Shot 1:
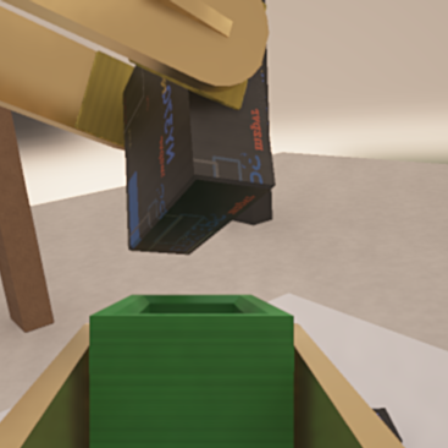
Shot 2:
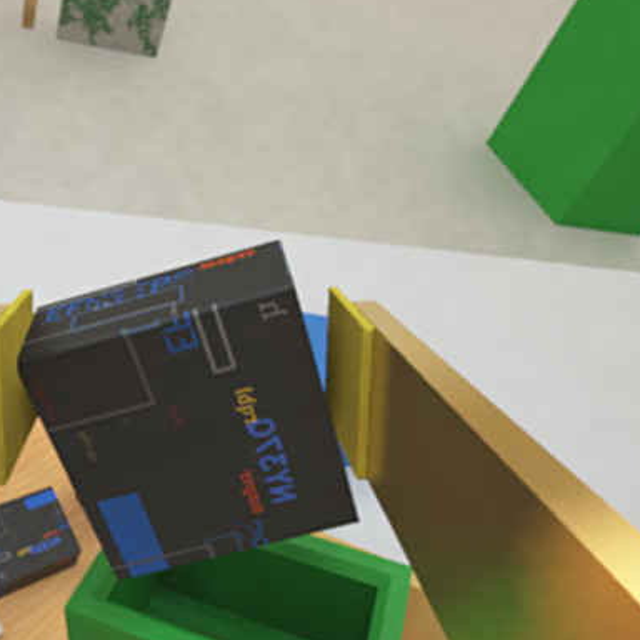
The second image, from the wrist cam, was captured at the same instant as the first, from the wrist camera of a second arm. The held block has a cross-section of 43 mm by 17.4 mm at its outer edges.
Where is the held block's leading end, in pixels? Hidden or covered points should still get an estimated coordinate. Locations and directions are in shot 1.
[192, 224]

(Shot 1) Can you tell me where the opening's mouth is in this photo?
[191, 302]

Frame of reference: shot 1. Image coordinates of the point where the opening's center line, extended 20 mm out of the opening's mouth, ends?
[191, 211]

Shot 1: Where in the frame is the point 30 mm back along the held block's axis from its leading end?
[184, 107]

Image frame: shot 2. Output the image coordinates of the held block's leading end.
[234, 516]

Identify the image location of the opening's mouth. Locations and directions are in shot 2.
[243, 586]

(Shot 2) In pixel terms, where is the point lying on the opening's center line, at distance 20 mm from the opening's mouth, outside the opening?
[247, 510]

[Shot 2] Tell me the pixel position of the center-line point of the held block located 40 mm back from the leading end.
[167, 334]

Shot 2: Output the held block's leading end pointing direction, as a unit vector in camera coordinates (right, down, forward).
[0.29, 0.87, 0.39]

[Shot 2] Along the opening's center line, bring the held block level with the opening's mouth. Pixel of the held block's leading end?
[231, 581]

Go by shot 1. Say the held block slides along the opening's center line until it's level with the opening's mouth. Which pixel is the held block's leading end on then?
[192, 301]

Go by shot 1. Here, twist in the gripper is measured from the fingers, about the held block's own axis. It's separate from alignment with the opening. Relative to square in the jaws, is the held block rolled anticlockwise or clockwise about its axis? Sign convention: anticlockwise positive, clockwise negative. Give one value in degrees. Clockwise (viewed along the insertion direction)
-0.5

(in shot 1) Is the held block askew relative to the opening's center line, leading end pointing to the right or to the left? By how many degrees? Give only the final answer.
right, 3.7 degrees

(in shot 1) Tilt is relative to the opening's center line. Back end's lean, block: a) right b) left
b

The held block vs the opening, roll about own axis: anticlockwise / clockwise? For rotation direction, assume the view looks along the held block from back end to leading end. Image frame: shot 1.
anticlockwise

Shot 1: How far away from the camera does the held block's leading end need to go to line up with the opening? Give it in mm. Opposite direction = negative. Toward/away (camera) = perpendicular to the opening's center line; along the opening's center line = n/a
-2

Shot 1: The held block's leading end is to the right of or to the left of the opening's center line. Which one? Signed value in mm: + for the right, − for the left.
0

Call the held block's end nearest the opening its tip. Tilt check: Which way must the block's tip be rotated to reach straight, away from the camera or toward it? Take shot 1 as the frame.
The tip must be rotated 17.0° away from the camera.

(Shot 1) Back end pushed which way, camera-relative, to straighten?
Toward the camera.

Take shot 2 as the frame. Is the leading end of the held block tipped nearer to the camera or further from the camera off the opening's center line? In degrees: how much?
nearer, 1.4 degrees
